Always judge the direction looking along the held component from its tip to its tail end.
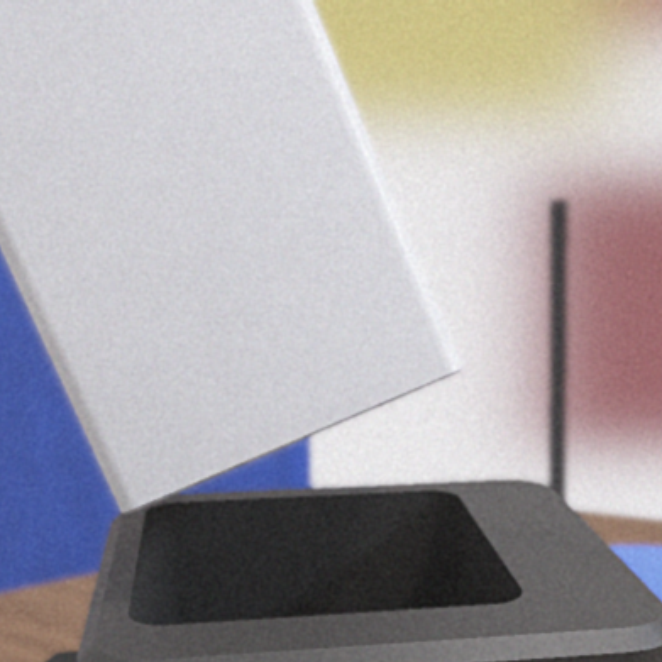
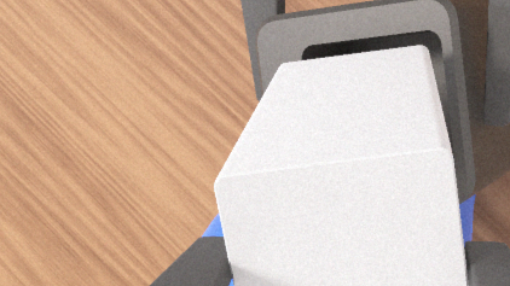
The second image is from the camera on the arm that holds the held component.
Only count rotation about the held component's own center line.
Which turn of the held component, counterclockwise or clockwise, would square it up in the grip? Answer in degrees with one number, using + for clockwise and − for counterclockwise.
-9
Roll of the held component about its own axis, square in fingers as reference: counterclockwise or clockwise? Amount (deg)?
9° clockwise
